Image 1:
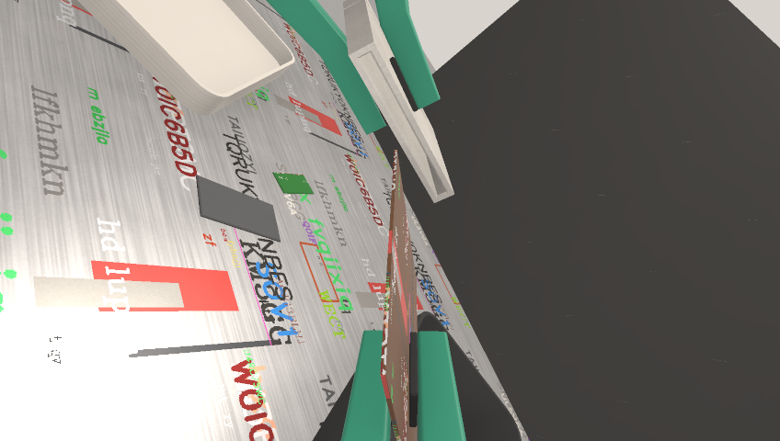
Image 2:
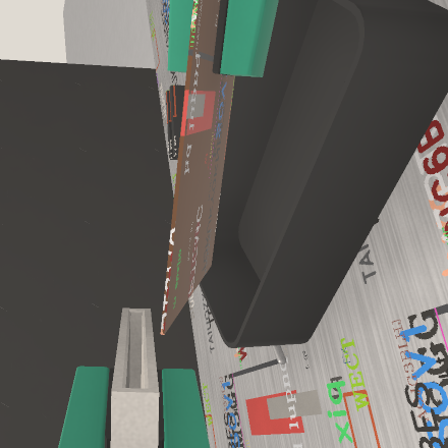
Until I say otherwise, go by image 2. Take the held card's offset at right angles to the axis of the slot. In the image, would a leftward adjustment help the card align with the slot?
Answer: Yes
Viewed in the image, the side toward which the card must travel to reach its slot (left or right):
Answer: Left
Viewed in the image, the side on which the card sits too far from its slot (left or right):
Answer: Right
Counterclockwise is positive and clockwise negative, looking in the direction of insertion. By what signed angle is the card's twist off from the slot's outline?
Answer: -18°
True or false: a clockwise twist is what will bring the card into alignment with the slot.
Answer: False
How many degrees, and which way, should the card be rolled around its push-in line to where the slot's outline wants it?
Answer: 18° counterclockwise.
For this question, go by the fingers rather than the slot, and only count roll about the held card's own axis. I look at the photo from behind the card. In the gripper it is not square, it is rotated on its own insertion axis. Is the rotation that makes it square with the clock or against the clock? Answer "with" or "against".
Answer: with
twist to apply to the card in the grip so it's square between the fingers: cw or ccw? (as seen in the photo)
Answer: cw
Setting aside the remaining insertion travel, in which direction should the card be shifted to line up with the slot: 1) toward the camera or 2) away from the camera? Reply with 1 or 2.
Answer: 1
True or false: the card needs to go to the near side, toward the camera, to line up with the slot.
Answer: True
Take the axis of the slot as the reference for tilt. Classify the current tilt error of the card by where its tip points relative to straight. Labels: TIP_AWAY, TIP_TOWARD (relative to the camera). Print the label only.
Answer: TIP_AWAY
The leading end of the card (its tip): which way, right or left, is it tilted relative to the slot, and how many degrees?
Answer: Left, 4°
